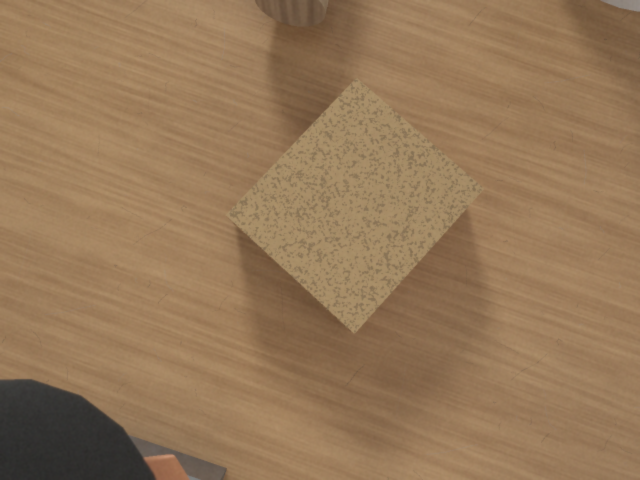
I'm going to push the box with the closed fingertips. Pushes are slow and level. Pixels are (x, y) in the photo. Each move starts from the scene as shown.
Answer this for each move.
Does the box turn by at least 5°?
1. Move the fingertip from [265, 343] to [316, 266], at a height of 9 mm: No.
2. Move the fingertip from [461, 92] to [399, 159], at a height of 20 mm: No.
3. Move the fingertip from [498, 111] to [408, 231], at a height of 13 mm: Yes.
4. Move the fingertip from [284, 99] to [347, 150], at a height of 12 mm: Yes.
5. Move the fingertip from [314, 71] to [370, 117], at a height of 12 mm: Yes.
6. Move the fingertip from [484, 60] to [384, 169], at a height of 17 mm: No.
